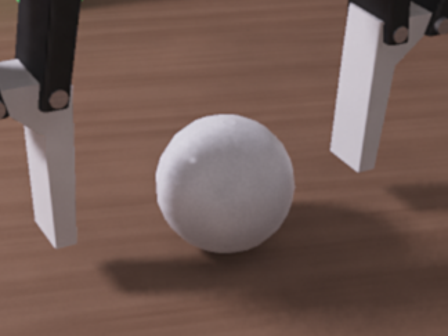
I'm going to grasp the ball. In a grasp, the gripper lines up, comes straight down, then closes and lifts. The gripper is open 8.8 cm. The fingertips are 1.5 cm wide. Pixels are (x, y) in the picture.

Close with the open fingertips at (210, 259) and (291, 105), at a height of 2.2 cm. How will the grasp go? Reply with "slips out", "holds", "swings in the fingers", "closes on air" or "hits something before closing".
holds
